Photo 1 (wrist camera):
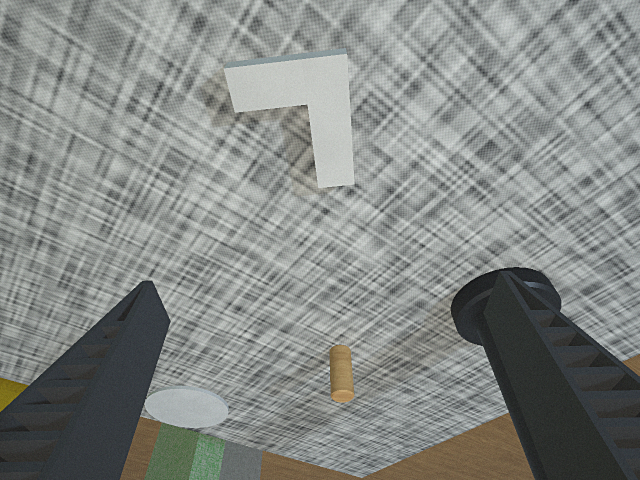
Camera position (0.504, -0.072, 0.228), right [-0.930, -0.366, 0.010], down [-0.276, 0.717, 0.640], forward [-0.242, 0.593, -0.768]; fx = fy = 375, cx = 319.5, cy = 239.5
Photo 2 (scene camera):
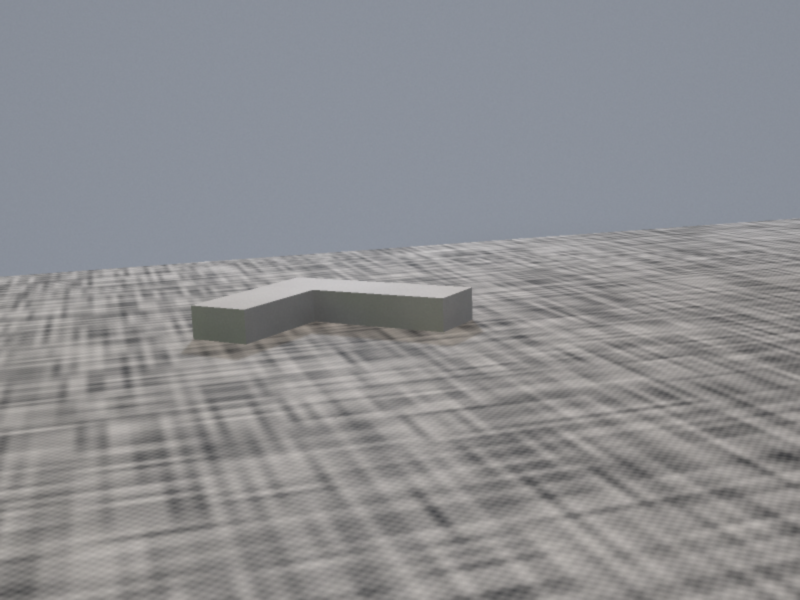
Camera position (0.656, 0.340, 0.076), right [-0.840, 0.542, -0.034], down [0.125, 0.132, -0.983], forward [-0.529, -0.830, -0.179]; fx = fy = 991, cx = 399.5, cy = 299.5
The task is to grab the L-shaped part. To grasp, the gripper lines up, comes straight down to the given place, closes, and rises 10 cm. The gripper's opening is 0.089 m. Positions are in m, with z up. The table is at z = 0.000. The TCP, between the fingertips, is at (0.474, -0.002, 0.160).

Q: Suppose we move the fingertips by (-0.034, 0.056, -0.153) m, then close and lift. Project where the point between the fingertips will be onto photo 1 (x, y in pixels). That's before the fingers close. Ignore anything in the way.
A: (335, 192)

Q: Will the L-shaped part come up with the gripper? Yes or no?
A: No

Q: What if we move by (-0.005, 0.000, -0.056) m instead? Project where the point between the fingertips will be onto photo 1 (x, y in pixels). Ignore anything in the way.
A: (335, 191)

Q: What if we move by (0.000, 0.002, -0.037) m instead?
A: (321, 220)

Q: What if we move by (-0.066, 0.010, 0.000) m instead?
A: (501, 363)

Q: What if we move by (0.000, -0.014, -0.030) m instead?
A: (340, 196)

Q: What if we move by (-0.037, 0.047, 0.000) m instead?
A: (372, 401)

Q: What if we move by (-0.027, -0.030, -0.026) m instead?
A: (445, 188)

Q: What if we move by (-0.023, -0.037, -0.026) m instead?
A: (450, 164)
